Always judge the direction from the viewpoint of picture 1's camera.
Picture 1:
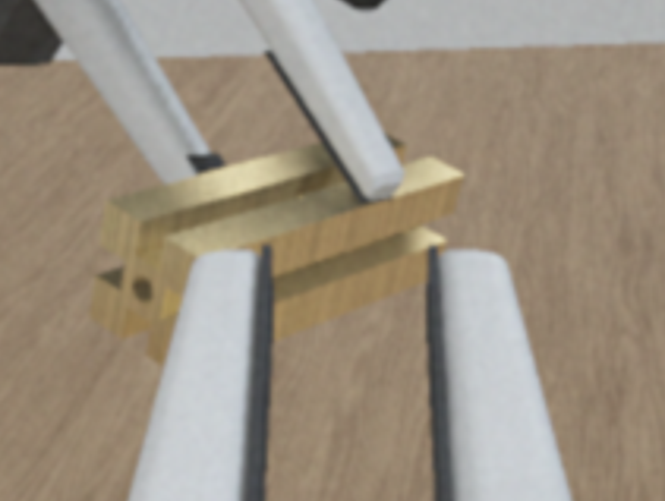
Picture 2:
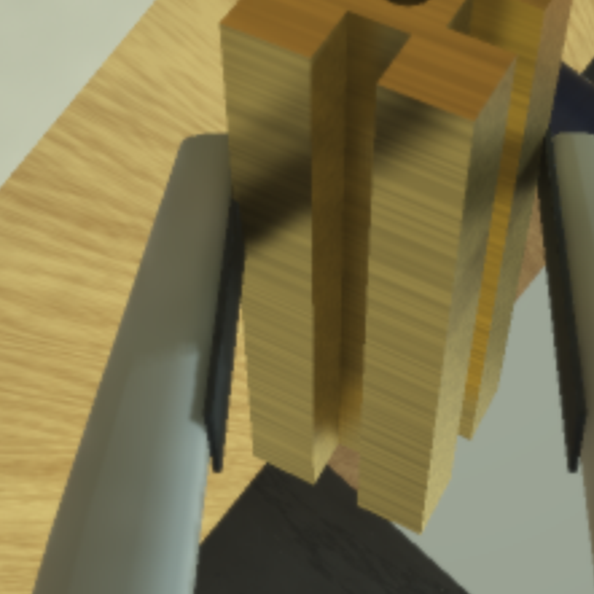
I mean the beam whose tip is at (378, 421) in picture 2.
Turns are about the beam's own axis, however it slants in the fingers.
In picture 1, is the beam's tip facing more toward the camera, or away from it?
Toward
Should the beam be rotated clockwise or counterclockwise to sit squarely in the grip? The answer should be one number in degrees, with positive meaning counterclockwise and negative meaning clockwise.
-26
